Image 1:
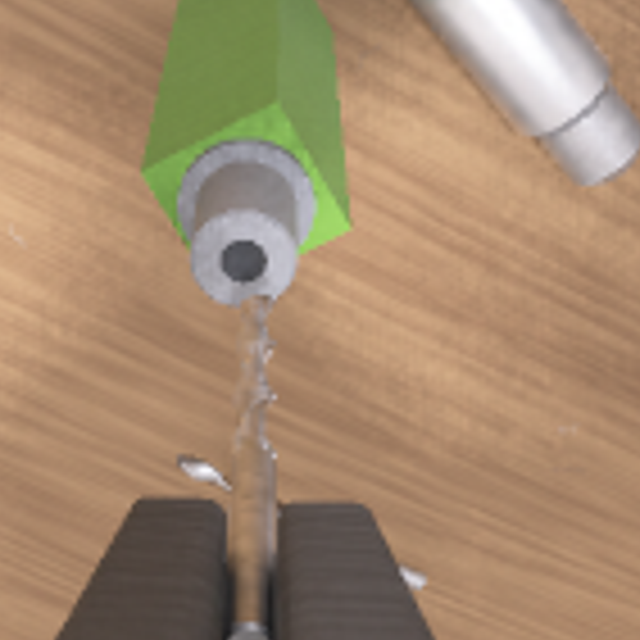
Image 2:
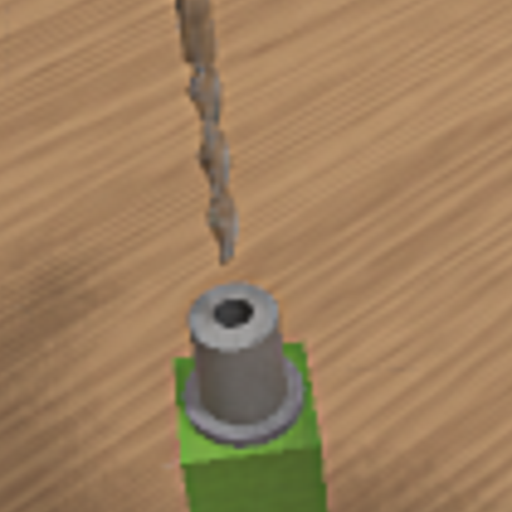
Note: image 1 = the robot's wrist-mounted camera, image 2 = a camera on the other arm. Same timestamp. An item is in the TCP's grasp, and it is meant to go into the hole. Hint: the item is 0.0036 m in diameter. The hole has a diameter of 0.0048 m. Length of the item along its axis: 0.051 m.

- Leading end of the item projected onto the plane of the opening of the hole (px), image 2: (236, 325)
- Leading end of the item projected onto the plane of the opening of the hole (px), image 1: (259, 251)
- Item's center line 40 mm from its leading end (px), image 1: (250, 553)
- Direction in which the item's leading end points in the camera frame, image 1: [-0.01, -0.38, 0.92]
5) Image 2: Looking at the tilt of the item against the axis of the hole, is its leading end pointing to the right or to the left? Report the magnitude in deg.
0°
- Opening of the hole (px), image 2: (233, 313)
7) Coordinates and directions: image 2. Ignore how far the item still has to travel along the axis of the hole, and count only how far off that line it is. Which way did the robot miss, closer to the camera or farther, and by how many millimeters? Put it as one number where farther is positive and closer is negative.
-2.0 mm
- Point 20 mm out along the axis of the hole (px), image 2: (216, 187)
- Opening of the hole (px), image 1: (243, 261)
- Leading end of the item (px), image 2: (226, 254)
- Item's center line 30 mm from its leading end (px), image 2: (198, 43)
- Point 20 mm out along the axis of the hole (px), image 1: (238, 357)
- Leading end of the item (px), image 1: (258, 302)
